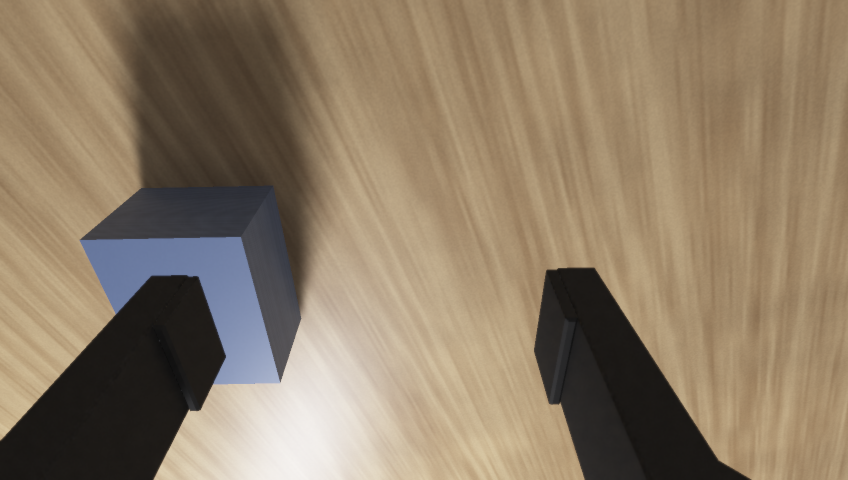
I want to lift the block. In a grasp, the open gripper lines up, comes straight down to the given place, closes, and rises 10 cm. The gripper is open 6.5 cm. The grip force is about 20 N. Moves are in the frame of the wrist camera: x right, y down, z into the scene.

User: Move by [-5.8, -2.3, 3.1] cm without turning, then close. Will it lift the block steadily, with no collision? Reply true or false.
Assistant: true

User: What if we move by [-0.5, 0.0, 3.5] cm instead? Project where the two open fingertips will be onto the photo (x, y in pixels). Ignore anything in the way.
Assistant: [253, 296] and [489, 292]

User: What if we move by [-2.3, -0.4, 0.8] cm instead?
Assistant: [126, 294] and [425, 288]
